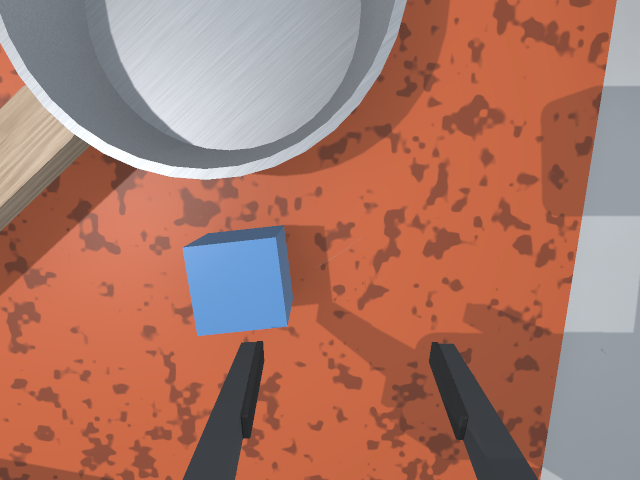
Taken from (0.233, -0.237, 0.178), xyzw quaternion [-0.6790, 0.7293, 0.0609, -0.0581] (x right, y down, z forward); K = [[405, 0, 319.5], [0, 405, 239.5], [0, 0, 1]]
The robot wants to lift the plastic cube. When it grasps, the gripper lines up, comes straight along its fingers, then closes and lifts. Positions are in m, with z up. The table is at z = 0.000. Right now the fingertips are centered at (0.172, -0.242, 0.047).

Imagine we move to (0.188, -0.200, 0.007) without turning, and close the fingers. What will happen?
It's held firmly, and lifts cleanly.
